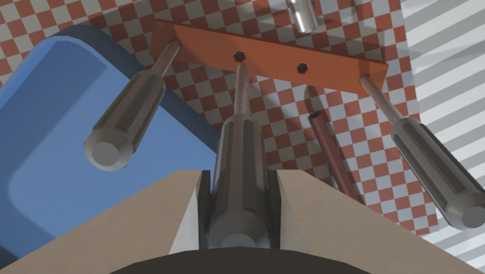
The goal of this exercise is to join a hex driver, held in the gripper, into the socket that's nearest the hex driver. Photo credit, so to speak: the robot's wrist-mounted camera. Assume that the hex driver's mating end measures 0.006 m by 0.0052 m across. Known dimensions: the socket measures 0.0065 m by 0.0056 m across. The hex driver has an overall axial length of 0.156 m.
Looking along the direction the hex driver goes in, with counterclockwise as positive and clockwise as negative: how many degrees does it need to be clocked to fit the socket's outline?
-11°

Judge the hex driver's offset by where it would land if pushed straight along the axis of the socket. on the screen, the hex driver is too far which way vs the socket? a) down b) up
b

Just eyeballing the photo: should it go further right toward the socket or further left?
It should go further left.

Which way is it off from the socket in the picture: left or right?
Right
